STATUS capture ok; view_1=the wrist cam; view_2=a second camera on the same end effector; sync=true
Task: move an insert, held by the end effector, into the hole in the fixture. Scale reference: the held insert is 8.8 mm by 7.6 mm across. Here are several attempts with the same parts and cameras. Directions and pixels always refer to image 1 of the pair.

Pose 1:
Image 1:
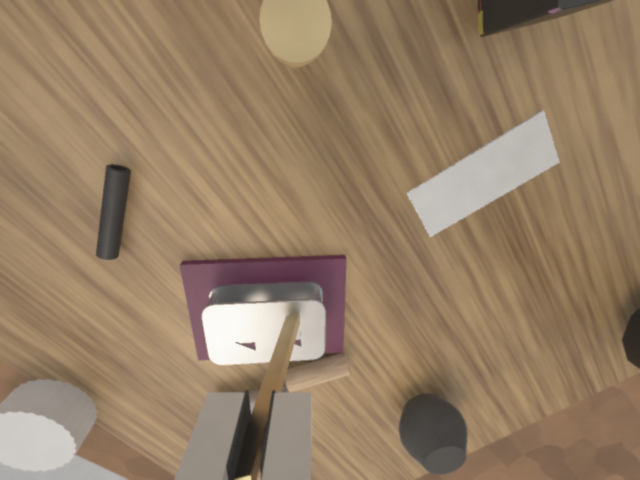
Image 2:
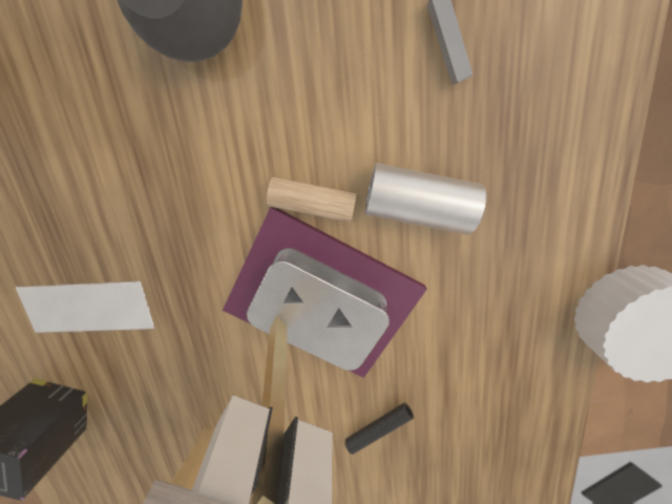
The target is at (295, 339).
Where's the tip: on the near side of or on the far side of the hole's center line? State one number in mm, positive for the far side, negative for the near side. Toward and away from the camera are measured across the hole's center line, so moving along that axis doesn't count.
-16

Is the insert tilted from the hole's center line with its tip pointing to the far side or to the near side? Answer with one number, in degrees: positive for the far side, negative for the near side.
0

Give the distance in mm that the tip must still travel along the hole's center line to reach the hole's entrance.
1 mm

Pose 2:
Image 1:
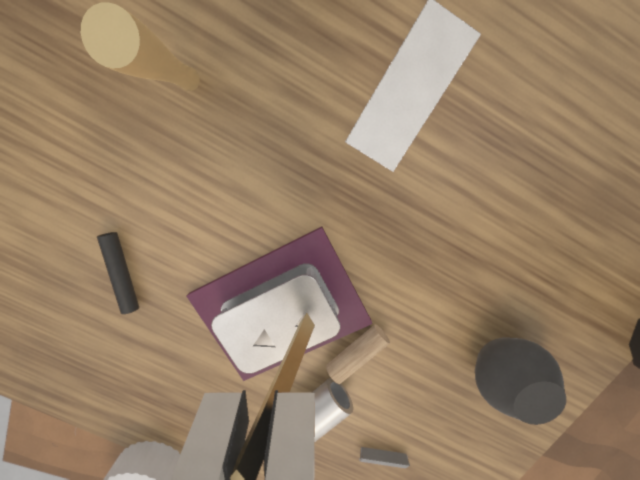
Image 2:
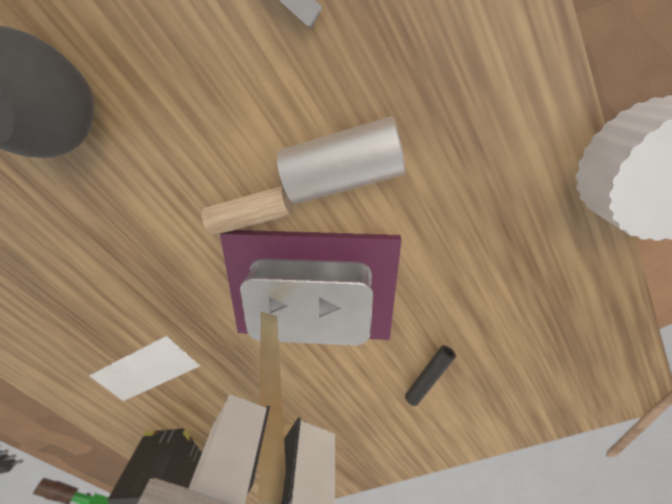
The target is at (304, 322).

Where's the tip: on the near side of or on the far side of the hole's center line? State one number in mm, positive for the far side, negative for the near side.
-4

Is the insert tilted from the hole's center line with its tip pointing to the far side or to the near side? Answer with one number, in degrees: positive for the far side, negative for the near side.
-7

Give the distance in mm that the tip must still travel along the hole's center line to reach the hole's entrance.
5 mm

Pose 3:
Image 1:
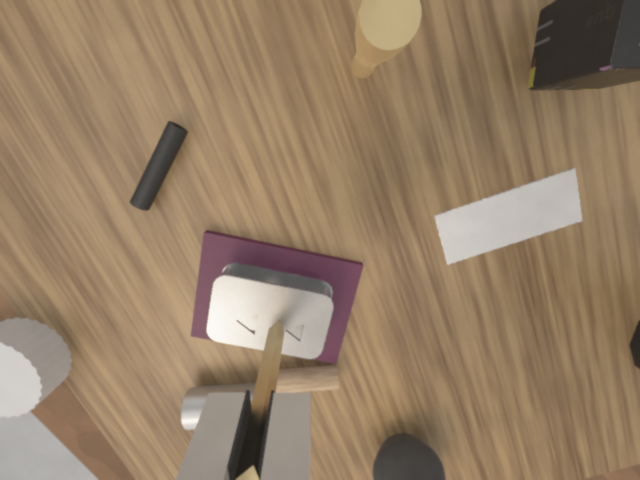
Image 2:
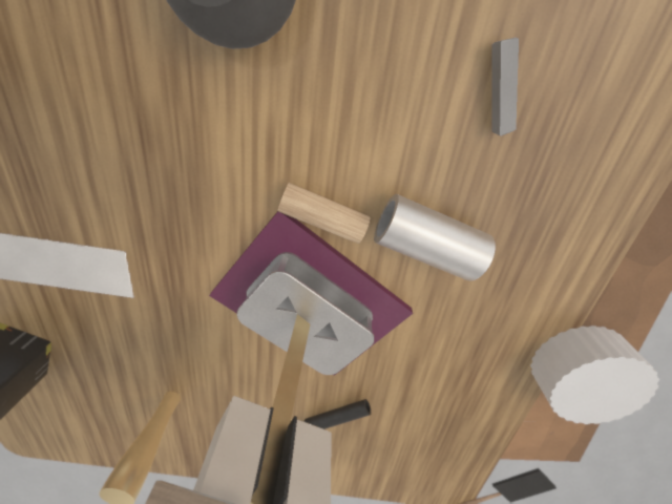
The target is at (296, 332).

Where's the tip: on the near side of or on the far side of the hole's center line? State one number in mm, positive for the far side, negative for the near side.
-3

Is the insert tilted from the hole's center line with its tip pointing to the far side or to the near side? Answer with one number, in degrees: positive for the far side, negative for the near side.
0

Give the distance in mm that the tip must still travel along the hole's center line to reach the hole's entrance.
1 mm

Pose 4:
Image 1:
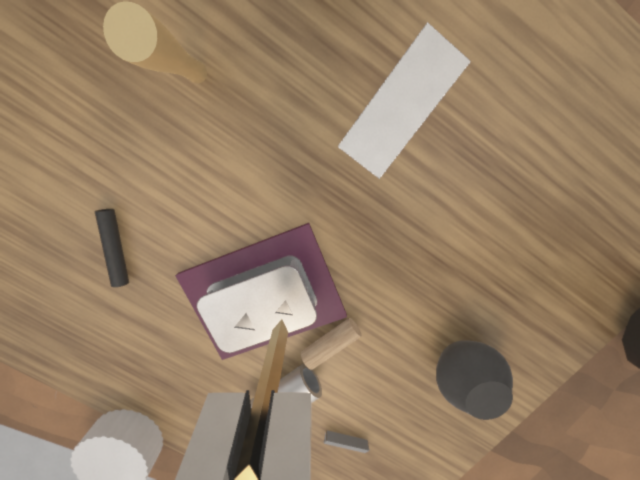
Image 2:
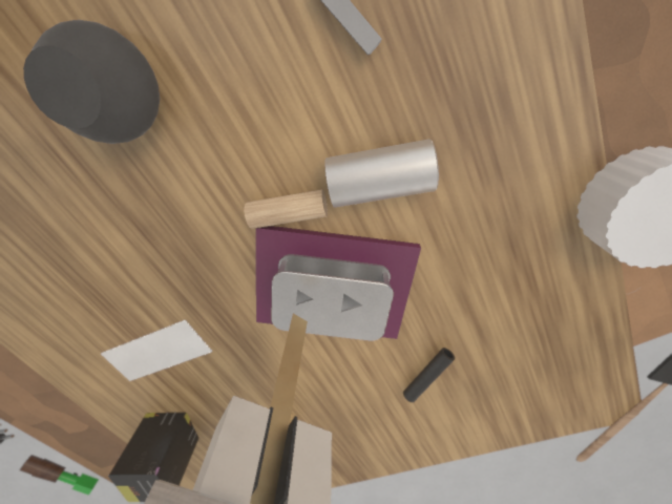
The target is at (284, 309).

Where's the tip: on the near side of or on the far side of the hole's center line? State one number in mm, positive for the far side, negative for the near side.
0

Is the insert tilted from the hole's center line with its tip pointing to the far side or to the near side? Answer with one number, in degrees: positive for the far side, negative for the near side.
0

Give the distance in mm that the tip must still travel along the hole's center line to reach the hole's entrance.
19 mm
